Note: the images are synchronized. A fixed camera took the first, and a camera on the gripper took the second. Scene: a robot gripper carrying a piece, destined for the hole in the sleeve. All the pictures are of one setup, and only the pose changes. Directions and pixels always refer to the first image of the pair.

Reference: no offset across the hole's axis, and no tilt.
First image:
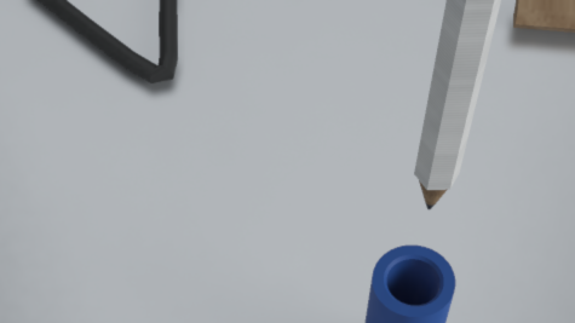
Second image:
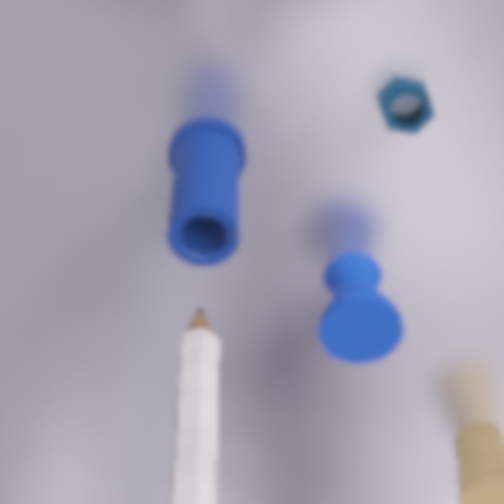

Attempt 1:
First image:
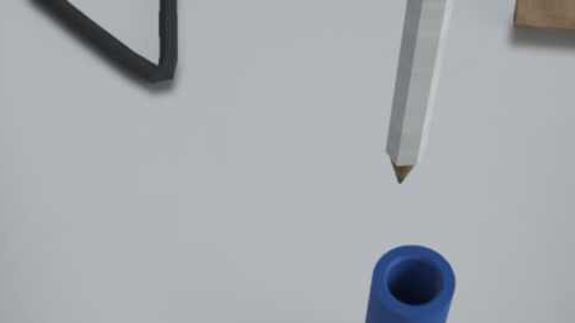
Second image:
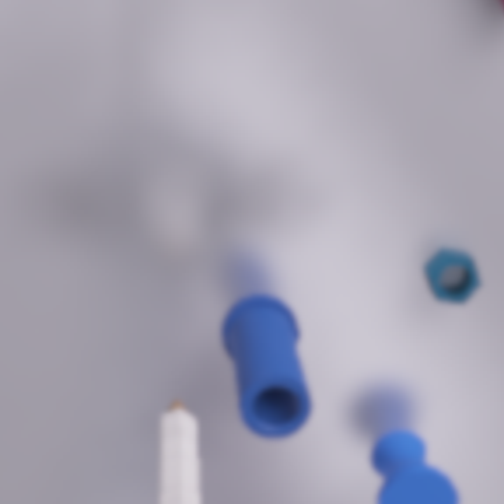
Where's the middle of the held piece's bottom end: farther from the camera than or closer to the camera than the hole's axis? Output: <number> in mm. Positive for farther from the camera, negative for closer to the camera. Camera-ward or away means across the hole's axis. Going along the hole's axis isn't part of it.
21.1
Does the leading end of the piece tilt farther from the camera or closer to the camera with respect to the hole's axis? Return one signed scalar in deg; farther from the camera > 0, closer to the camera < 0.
0
